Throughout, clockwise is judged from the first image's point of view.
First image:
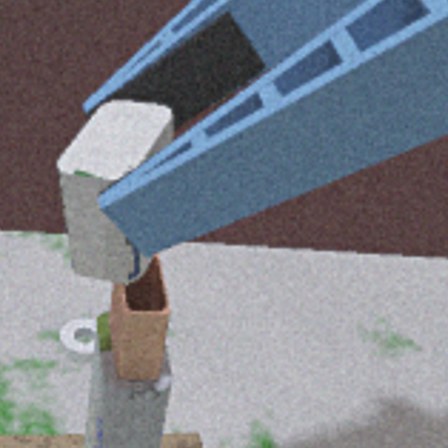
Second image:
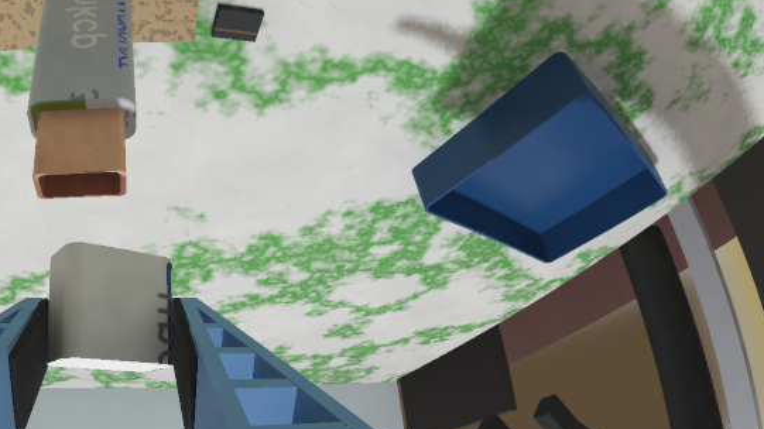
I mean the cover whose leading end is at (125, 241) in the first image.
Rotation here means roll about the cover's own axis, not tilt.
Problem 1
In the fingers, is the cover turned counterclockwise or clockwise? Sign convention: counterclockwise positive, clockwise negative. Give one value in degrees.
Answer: -28

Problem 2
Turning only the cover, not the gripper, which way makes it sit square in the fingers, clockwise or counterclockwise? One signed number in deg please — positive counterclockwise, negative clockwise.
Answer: 28
